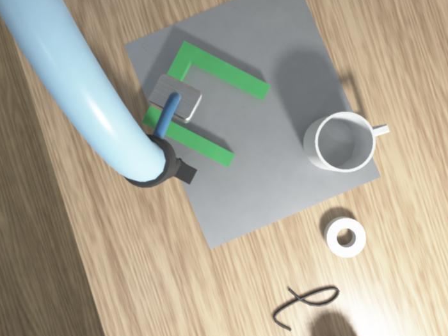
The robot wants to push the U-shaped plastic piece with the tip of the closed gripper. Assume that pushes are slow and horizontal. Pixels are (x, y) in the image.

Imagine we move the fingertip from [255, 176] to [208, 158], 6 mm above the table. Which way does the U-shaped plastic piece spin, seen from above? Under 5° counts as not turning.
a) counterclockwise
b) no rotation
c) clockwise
c
